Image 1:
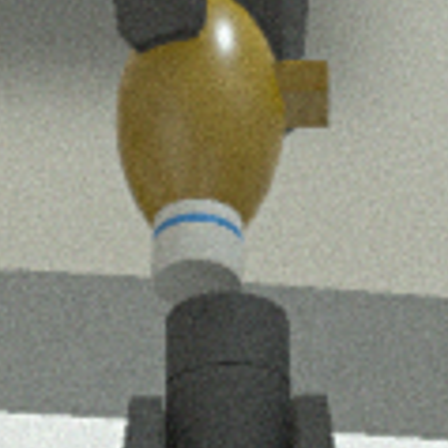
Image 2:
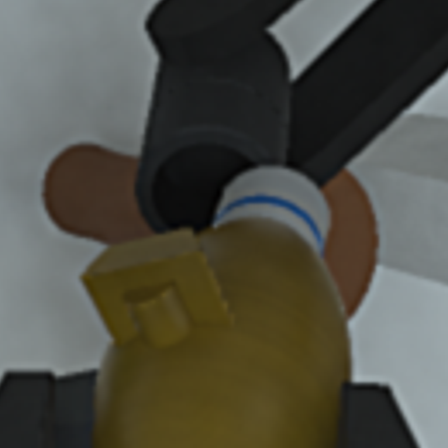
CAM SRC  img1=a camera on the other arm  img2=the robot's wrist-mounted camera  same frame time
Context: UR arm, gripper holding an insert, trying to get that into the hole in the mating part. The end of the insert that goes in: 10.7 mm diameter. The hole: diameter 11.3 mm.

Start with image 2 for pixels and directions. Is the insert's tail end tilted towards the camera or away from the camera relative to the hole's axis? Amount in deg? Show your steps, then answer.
If it were straight, the insert would be seen about 32° from end-on
It's seen about 35° from end-on
Its tail end leans 35 - 32 = 3° away from the camera, so its tip points towards the camera
Final answer: Away, 3°
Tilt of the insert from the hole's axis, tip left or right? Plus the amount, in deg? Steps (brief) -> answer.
Tip at (275, 212)
30 mm back along its center line: (217, 413)
If it were straight, that would be at (261, 406)
The difference has a component of 42.7 px left
At about 11.91 px/mm, that's 42.7 / 11.91 = 3.6 mm
Its tail end leans asin(3.6 / 30) = 7° that way, so its tip points right
Final answer: Right, 7°
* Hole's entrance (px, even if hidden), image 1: (227, 318)
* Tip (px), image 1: (196, 286)
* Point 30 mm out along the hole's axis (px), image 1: (223, 113)
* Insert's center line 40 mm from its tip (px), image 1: (200, 45)
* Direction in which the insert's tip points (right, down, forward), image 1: [-0.03, 0.89, -0.46]
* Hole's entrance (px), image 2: (208, 194)
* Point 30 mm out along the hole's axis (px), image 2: (184, 384)
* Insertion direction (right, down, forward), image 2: [0.07, -0.69, 0.72]
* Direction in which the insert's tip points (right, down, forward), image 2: [0.19, -0.71, 0.68]
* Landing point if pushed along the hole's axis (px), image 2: (276, 204)
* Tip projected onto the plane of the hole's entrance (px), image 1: (196, 296)
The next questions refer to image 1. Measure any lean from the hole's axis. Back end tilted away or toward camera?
away
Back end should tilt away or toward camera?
toward
